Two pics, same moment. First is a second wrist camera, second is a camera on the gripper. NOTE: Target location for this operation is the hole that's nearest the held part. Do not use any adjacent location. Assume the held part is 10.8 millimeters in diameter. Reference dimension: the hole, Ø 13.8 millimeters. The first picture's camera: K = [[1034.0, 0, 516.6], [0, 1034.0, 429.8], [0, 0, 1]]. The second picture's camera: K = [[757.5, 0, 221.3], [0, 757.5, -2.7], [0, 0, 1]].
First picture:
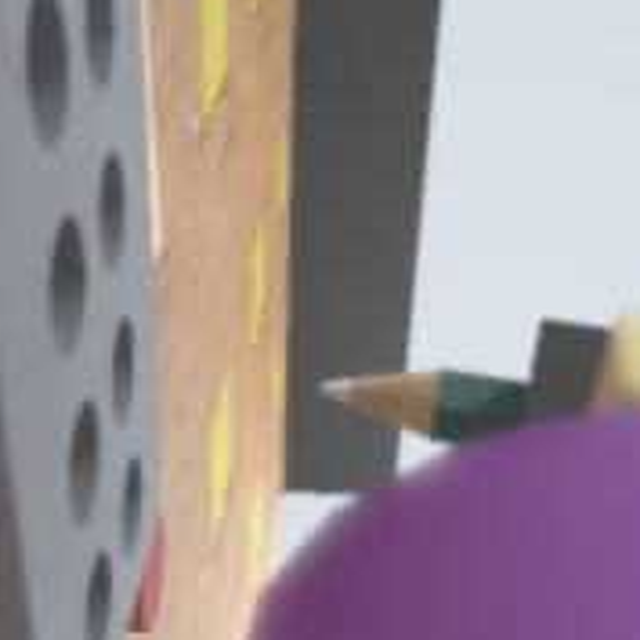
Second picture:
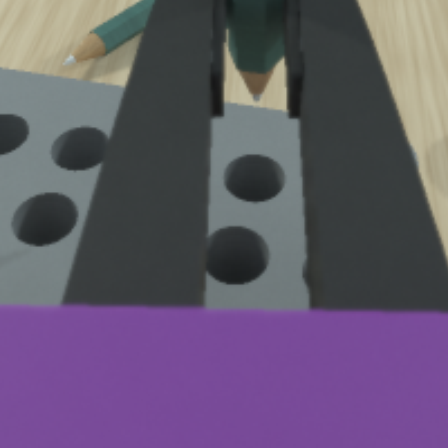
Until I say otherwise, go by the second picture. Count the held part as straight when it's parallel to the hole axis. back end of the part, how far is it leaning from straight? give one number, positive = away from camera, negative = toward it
-11°

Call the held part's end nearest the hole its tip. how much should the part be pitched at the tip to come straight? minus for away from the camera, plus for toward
+11°

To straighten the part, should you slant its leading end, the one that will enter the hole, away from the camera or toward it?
toward

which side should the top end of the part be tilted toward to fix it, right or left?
right

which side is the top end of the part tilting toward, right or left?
left
